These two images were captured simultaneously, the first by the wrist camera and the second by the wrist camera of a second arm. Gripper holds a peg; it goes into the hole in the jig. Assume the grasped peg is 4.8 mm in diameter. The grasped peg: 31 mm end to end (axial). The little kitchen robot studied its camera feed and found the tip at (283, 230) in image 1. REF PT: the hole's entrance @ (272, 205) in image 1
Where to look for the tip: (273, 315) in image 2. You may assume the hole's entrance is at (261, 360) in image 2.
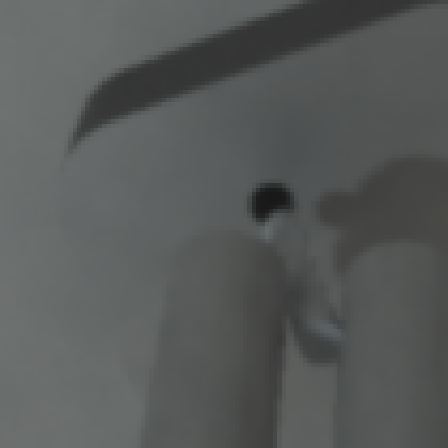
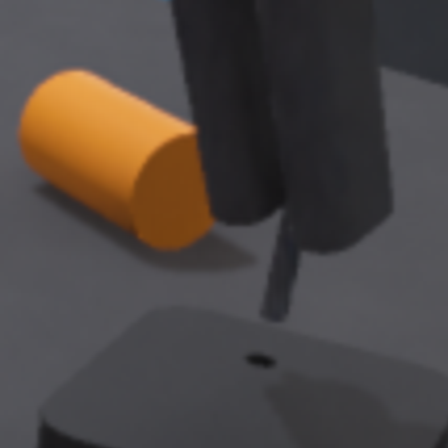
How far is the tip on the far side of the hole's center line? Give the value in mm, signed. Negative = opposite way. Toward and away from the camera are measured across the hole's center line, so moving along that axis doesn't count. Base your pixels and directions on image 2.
-0.8
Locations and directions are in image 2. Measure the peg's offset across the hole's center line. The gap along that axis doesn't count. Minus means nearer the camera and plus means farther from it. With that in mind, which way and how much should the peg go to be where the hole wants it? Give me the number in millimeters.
+0.8 mm
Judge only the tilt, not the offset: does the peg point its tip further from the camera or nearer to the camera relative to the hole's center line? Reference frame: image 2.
further
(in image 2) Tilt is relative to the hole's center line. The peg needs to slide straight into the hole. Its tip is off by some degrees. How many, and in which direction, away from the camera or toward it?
6 degrees, away from the camera.
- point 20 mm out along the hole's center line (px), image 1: (277, 258)
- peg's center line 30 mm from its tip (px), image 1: (320, 339)
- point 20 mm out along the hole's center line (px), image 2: (280, 254)
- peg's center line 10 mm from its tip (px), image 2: (284, 264)
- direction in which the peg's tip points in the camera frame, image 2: [-0.13, 0.80, 0.59]
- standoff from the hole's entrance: 9.1 mm
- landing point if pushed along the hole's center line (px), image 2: (264, 363)
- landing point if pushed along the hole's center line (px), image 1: (281, 207)
